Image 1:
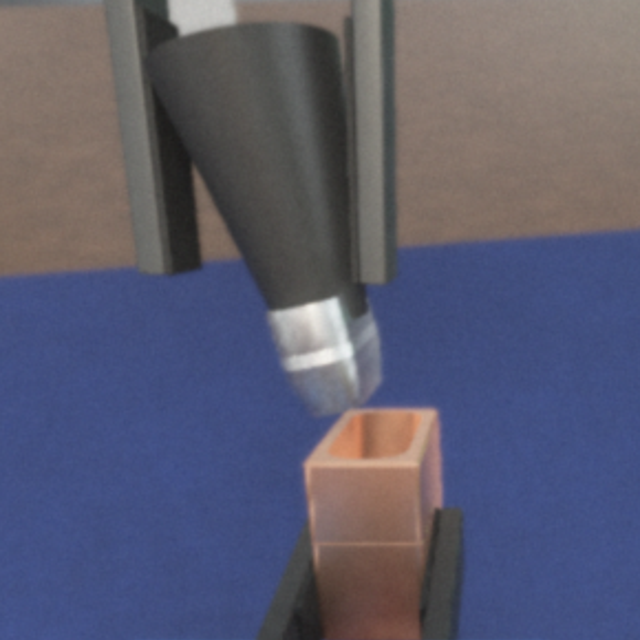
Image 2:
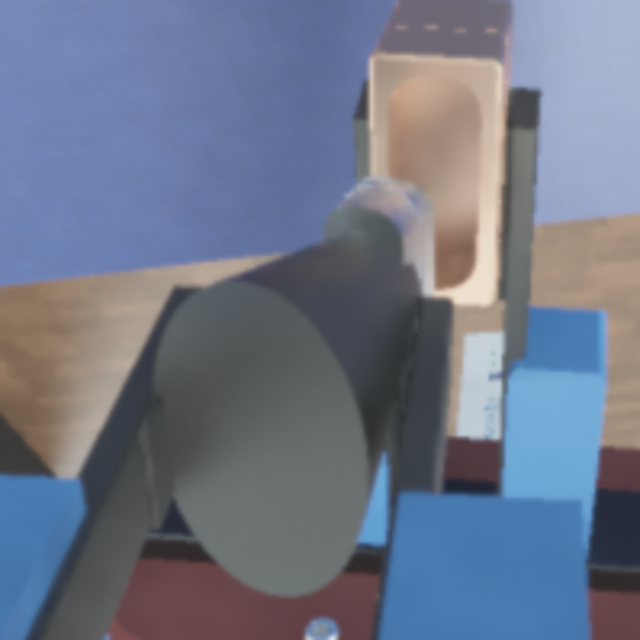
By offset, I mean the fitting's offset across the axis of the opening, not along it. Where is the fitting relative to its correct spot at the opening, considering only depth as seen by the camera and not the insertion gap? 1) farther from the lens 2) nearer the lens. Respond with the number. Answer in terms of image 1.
2

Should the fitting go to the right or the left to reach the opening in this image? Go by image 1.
The right

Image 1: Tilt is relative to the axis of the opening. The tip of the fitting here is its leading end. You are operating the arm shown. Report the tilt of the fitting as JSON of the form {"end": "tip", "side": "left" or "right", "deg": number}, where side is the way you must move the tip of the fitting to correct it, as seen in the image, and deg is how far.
{"end": "tip", "side": "left", "deg": 12}

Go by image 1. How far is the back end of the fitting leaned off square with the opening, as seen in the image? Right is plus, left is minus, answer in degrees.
-12°
